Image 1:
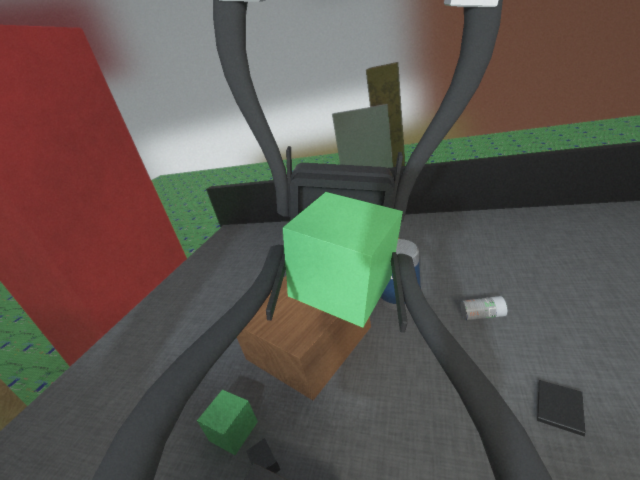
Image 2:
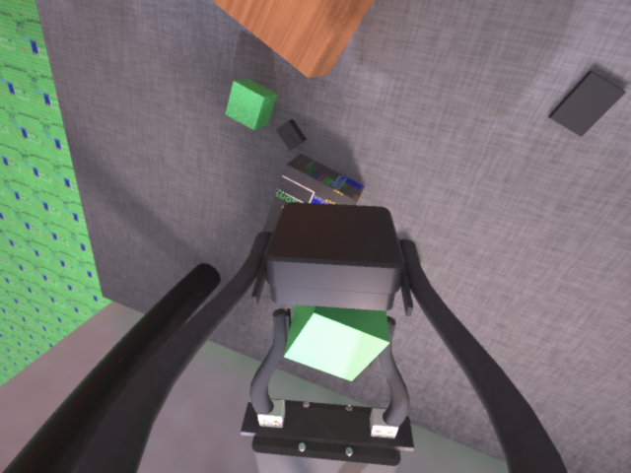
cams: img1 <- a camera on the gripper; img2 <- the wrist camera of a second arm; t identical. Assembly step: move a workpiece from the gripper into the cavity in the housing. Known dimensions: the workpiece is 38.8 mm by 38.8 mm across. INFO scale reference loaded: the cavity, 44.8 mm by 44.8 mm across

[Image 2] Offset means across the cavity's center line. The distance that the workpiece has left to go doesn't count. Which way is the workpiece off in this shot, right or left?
It's off to the right.
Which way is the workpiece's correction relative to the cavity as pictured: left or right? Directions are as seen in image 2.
Left
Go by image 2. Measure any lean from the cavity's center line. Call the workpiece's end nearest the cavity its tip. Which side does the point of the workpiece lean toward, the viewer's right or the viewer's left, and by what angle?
The viewer's right, 23.9°
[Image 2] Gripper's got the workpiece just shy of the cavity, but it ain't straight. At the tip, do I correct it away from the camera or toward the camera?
Away
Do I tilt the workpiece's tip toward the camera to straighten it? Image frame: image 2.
No.
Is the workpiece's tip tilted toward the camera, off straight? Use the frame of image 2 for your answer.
Yes.
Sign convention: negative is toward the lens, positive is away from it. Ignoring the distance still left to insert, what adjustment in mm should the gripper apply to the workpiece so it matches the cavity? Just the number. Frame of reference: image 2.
3
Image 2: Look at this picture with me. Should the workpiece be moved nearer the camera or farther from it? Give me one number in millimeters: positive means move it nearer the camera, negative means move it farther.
-3 mm
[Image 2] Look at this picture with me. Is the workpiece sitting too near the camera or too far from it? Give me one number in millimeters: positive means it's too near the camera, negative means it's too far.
+3 mm
